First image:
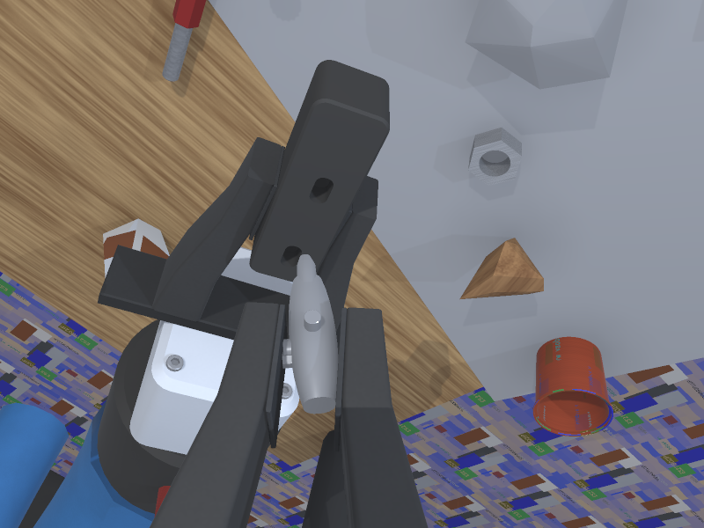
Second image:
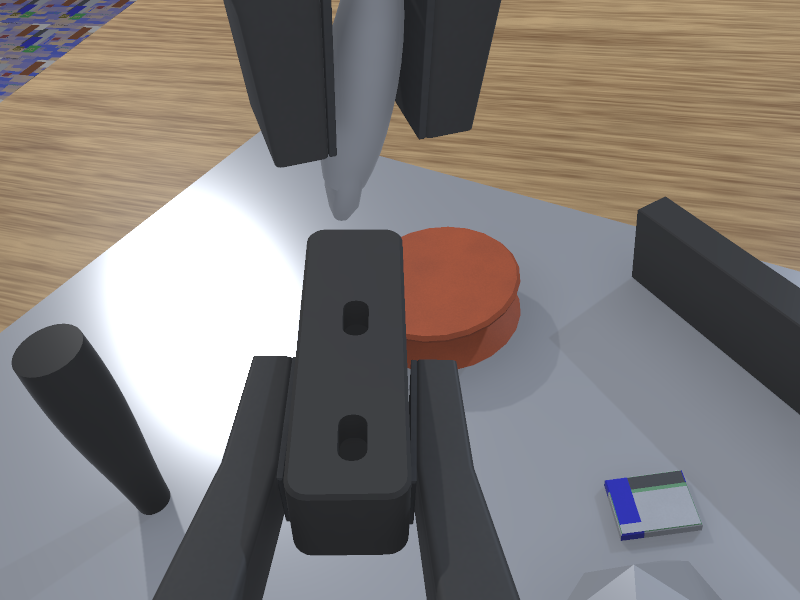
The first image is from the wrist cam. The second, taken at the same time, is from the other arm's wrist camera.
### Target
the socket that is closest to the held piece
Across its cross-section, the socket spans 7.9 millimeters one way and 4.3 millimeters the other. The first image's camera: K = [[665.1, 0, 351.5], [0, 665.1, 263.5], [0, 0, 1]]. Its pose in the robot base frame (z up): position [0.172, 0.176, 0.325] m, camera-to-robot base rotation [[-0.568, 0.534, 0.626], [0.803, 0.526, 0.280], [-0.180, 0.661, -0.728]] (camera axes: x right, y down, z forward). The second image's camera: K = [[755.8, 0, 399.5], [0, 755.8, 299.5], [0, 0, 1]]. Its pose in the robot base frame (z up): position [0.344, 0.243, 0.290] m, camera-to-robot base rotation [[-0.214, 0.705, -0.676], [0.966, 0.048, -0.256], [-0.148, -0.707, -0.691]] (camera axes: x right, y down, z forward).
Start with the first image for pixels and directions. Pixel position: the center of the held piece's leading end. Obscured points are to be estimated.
[305, 261]
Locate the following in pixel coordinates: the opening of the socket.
[321, 190]
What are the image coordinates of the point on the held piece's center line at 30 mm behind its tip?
[317, 388]
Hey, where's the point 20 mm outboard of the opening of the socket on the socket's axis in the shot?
[315, 252]
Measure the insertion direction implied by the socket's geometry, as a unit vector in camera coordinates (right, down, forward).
[0.03, -0.72, 0.69]
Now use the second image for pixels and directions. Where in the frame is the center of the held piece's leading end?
[338, 211]
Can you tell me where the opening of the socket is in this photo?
[355, 317]
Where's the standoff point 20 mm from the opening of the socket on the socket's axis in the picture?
[352, 223]
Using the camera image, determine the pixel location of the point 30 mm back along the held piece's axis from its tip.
[371, 10]
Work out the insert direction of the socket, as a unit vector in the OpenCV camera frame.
[-0.02, 0.71, 0.70]
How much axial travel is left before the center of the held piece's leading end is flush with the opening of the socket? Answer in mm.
23 mm
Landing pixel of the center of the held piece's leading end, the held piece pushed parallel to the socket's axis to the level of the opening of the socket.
[344, 320]
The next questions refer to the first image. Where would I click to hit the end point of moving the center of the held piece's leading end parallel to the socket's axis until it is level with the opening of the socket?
[313, 190]
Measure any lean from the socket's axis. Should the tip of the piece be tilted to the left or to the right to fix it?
The tip should be tilted to the right.
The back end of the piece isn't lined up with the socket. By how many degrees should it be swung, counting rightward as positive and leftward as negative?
-9°
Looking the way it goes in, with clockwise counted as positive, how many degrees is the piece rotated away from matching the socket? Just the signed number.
-19
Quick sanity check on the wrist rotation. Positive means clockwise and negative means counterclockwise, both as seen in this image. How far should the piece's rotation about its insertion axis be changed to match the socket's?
19°
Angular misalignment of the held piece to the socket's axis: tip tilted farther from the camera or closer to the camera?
closer
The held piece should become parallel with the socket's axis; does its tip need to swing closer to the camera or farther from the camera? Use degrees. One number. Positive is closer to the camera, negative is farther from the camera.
-3
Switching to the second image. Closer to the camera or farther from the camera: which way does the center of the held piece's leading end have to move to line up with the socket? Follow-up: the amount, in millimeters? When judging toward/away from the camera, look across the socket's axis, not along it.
farther, 1 mm
